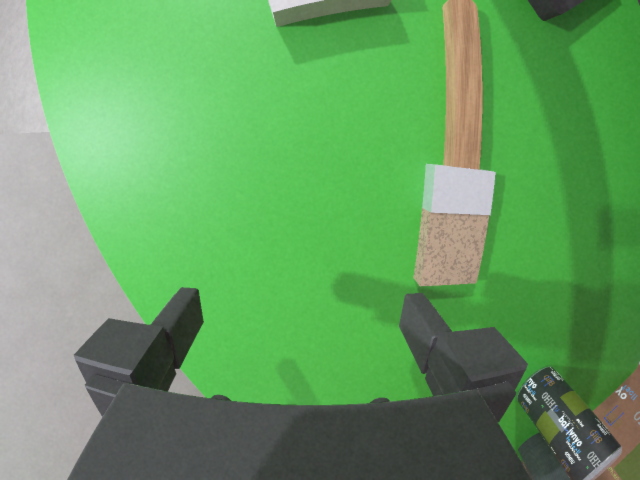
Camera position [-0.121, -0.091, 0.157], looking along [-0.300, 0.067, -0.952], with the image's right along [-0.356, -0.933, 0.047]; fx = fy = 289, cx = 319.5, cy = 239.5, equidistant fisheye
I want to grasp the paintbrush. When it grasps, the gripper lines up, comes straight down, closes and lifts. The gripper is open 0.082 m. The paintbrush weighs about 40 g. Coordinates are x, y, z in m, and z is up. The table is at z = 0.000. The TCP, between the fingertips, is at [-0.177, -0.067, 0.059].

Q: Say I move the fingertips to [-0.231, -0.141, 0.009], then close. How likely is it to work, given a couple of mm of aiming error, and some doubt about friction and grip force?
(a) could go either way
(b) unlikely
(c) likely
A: a

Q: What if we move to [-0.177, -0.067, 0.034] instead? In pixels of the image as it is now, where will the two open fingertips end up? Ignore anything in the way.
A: [217, 279] and [386, 284]

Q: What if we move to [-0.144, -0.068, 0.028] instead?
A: [193, 214] and [366, 219]

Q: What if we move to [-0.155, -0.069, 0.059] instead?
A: [180, 257] and [393, 264]

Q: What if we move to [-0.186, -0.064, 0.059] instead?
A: [206, 327] and [399, 331]

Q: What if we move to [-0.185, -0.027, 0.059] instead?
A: [145, 342] and [317, 356]

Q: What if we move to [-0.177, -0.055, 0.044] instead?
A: [190, 297] and [366, 303]
